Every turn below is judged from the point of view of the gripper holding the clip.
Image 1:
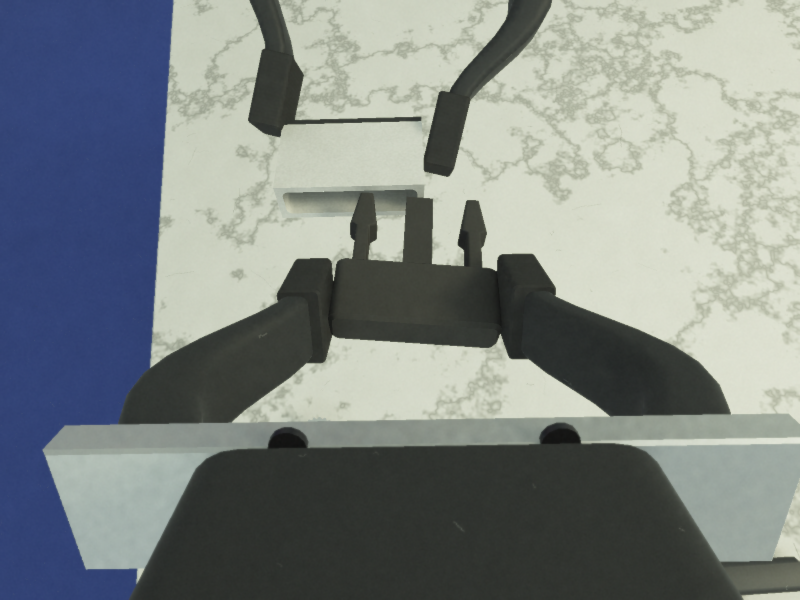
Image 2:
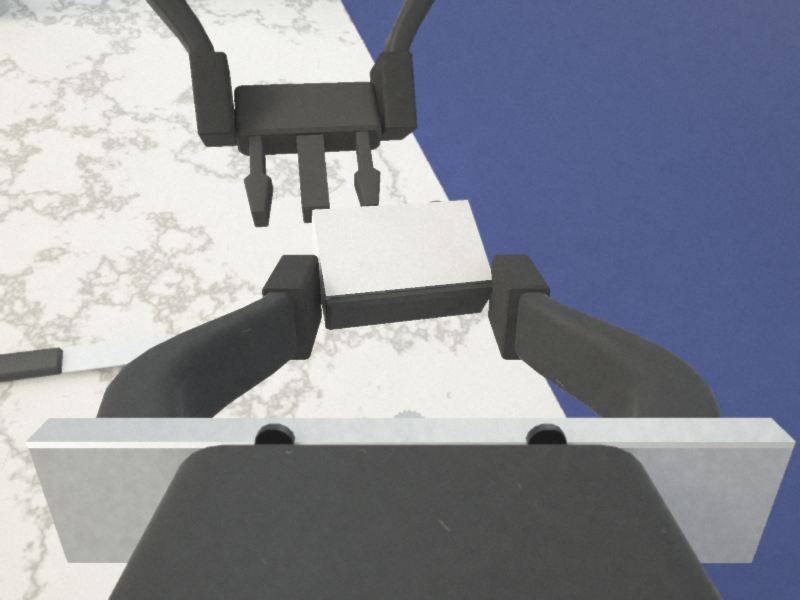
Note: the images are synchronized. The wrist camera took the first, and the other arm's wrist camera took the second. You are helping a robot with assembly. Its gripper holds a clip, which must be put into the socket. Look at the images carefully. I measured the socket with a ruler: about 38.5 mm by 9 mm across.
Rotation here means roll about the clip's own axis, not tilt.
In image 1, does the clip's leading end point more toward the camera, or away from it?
away
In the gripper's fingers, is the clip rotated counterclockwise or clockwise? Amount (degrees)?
4 deg clockwise
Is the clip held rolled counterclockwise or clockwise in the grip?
clockwise
